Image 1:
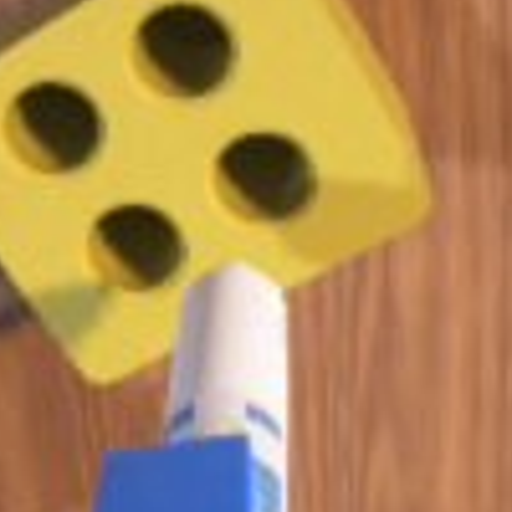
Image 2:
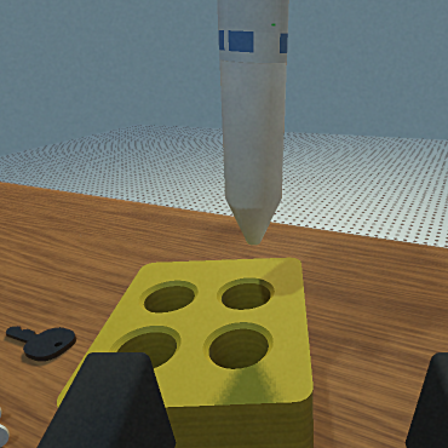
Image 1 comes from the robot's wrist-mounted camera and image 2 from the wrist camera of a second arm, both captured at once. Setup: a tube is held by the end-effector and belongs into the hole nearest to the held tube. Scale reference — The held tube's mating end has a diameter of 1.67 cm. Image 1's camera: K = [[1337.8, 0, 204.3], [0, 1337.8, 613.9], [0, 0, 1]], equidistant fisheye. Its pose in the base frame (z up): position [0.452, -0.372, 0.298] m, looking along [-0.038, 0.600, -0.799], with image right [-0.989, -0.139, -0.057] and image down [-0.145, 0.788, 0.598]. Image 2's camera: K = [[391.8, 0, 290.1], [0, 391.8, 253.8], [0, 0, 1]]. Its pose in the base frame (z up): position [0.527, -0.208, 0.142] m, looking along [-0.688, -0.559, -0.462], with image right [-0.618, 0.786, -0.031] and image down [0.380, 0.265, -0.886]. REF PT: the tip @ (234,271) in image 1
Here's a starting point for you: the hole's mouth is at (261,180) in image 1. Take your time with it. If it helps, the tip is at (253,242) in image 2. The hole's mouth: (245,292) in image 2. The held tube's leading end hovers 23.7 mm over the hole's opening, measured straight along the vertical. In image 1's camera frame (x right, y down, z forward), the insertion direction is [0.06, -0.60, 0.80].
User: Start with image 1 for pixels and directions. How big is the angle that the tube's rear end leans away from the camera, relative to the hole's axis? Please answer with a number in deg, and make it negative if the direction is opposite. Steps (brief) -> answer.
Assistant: Tip at (234,271)
30 mm back along its center line: (229,361)
If it were straight, that would be at (226,347)
The difference has a component of 14.3 px farther from the camera
At about 6.06 px/mm, that's 14.3 / 6.06 = 2.4 mm
Its rear end leans asin(2.4 / 30) = 5° that way, so its tip points closer to the camera
Final answer: 5
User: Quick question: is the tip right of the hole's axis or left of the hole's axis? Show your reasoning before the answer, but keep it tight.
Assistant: Tip at (234,271), hole at (261,180)
Gap along the axis ≈ 23.7 mm
Pushed straight in, it lands at (239,223)
Its miss has a component of 18.6 px left
Scale that way ≈ 5.52 px/mm
Offset = 18.6 / 5.52 = 3.4 mm
Final answer: left
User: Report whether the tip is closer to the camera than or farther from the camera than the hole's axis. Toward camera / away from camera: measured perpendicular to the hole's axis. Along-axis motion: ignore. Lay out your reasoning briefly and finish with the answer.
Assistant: Image 1: tip at (234,271), hole at (261,180)
Image 2: tip at (253,242), hole at (245,292)
Let g be the gap along the axis, d the offset away from image 1's camera, and s the offset to the right in image 1
s ≈ -3.4 mm
In image 1 it looks 15.5 mm out along the axis: 0.31 g + 0.95 d + 0.02 s = 15.5
In image 2 it looks 15.5 mm out along the axis: 0.84 g - 0.37 d + 0.4 s = 15.5
Solving: g = 23.9 mm, d = 8.6 mm
Final answer: farther
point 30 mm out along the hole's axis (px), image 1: (257,238)
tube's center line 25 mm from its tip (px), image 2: (253,163)
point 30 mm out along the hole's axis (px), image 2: (238,214)
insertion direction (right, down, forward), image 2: [0.03, 0.89, 0.46]
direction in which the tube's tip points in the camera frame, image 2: [-0.04, 0.87, 0.49]
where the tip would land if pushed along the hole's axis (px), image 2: (258,304)
